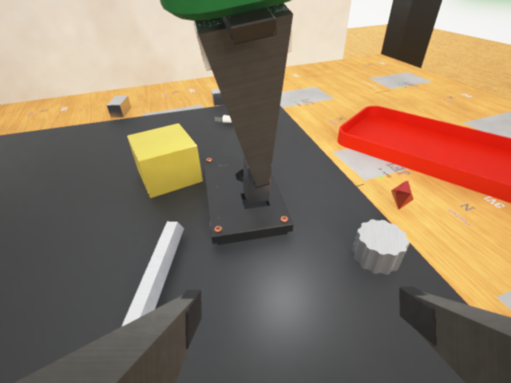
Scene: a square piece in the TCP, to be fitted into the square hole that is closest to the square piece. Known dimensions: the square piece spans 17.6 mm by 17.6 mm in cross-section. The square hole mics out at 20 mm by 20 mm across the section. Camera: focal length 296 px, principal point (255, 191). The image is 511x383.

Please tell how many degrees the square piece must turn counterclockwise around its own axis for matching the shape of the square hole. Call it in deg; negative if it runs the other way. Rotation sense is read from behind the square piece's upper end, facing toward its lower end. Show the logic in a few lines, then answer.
Across its lower end, its midline runs from (245, 196) to (266, 193)
Matched to the square hole, that would run from (245, 195) to (266, 193)
So it's rolled about 1° counterclockwise
Answer: -1
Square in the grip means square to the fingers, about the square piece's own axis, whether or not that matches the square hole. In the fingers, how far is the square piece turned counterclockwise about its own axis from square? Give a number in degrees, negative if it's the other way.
-1
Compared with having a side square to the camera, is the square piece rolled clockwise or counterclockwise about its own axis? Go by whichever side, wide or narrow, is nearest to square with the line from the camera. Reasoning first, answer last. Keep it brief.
Across its lower end, its midline runs from (245, 196) to (266, 193)
Square to the camera, that would run from (244, 194) to (266, 195)
So it's rolled about 14° counterclockwise
Answer: counterclockwise
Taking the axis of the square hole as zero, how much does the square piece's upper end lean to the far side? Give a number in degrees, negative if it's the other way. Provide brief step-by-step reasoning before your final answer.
If it were straight, the square piece would be seen about 51° from end-on
It's seen about 51° from end-on
Its upper end leans 51 - 51 = 0°
Answer: 0
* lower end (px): (255, 194)
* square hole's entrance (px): (254, 199)
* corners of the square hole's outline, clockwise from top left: (240, 193), (264, 189), (269, 205), (244, 208)
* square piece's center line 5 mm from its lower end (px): (255, 190)
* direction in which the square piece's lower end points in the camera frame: [-0.04, 0.78, 0.62]
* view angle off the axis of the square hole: 50 deg
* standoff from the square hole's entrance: 2.8 mm
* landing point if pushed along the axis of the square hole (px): (255, 197)
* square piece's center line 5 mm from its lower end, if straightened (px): (255, 190)
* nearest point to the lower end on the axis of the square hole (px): (254, 196)
